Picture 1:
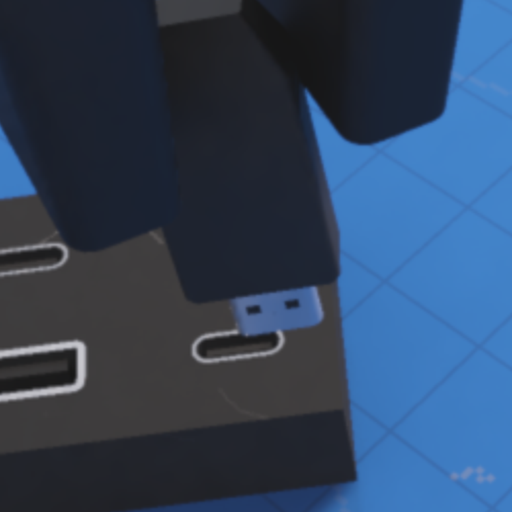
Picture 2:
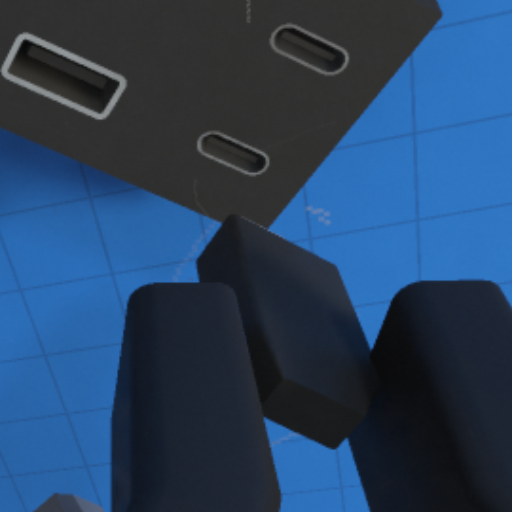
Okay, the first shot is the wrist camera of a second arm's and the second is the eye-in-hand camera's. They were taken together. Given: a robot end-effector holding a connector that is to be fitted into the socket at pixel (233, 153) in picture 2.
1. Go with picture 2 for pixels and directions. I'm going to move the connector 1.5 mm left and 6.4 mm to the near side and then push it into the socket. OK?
No. Swing the connector's tail end 4° left and 10° to the far side, pivoting on its tip. Turn it 2° counterclockwise, as seen from its tail end. Then make that move, and guide it straight in.
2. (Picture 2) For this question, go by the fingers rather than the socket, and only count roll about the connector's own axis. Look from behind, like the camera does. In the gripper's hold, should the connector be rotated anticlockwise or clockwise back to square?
It should be rotated anticlockwise by 27 degrees.
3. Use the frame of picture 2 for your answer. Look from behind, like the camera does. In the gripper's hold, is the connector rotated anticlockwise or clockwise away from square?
It's rotated clockwise by 27 degrees.
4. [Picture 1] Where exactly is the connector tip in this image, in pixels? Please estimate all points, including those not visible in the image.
[280, 323]
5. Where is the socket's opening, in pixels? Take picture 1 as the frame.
[237, 344]
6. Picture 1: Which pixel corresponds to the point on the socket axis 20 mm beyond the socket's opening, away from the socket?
[201, 215]
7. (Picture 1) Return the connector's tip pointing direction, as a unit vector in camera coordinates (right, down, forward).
[0.17, 0.73, 0.66]
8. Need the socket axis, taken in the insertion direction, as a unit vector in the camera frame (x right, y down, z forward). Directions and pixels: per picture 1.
[0.10, 0.61, 0.79]
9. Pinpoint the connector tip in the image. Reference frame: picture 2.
[257, 235]
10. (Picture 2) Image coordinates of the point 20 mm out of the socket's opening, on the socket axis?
[246, 261]
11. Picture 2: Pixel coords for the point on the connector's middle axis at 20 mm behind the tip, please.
[283, 325]
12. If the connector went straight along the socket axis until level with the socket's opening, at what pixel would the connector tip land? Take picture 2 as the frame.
[251, 195]
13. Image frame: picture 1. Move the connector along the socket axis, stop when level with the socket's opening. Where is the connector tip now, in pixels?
[291, 370]
